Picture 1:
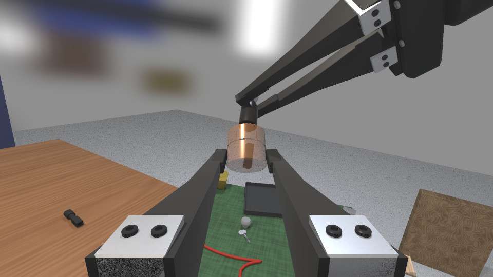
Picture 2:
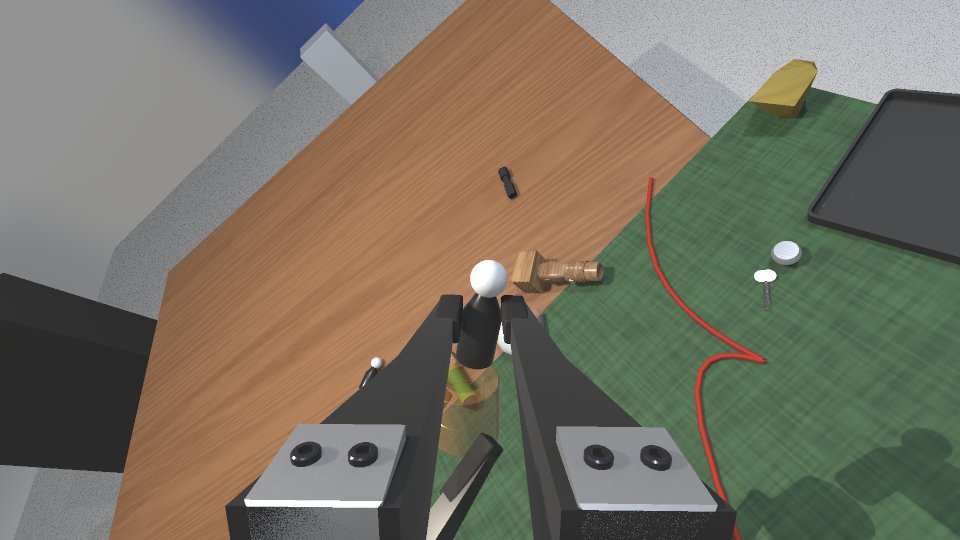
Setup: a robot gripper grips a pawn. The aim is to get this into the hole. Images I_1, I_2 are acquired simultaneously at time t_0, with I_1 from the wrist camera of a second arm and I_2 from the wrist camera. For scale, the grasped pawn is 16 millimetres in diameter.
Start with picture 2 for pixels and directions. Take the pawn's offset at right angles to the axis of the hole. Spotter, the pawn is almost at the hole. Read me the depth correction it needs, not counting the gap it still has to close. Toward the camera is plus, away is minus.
+1.9 mm

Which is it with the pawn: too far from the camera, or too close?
Too far from the camera, 1.9 mm.

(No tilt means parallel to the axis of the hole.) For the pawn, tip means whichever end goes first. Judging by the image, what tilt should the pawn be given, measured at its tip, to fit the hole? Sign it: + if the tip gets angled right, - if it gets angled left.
10°

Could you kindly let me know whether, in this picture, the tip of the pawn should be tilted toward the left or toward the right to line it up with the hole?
The tip should be tilted toward the right.

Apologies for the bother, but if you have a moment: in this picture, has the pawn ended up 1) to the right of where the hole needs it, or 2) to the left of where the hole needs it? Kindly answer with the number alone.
1

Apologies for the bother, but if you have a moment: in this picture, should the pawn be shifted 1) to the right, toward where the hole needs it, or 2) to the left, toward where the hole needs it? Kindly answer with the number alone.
2

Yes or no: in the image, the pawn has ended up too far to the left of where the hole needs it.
No
